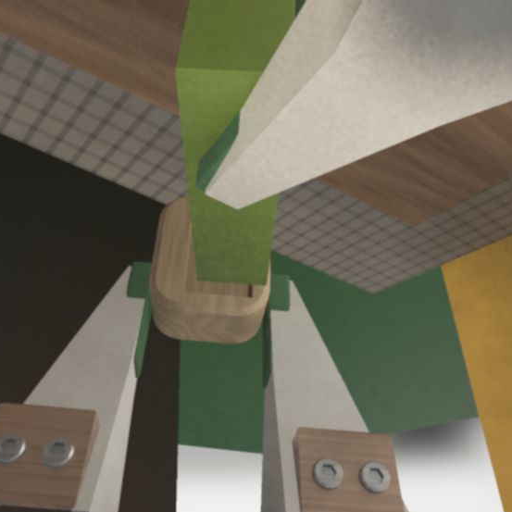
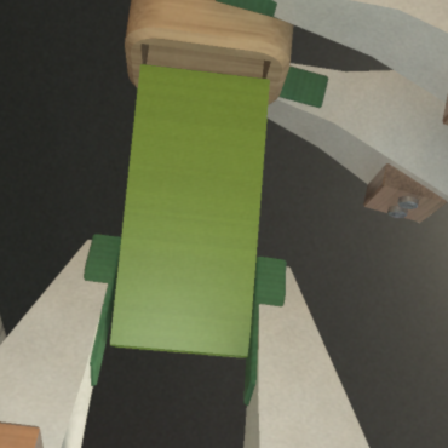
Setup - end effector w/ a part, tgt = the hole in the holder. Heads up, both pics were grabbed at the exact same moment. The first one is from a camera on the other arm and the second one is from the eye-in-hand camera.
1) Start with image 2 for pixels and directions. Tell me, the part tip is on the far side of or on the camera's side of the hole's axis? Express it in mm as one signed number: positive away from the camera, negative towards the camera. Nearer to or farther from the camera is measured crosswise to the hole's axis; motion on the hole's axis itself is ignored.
-3.4
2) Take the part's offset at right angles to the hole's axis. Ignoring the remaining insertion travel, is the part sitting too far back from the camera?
No.
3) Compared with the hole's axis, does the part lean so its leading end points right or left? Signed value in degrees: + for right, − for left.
-1
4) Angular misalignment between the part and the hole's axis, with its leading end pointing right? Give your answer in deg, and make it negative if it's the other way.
-1
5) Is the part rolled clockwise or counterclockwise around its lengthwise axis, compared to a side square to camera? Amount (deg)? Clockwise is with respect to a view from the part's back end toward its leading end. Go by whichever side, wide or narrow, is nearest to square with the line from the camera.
2 deg clockwise
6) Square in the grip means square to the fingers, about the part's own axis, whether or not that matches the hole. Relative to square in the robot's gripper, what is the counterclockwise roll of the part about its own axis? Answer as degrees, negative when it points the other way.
-1
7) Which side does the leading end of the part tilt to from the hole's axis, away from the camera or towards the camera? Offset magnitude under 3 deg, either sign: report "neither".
Towards
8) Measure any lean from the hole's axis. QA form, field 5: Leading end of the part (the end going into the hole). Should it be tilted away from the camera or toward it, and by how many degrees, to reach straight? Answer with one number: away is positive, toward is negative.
4°
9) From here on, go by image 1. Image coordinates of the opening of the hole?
(220, 248)
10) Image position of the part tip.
(236, 237)
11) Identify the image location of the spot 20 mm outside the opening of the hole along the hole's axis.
(226, 194)
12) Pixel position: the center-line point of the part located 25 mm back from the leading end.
(237, 164)
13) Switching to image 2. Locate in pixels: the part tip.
(203, 87)
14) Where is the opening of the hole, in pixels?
(204, 72)
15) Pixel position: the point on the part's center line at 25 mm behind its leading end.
(192, 201)
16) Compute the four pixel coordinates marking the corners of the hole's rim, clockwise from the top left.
(140, 43), (271, 61), (260, 98), (143, 83)
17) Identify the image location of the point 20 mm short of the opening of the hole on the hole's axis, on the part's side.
(193, 157)
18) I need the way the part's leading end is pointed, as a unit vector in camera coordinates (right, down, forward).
[0.09, -0.99, 0.15]
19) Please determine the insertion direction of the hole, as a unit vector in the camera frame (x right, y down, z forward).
[0.11, -0.97, 0.22]
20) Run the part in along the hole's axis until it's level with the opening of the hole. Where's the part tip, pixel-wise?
(205, 65)
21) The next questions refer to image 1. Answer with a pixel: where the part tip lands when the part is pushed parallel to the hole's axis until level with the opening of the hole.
(234, 249)
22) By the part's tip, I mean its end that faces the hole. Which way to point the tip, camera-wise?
Toward the camera.
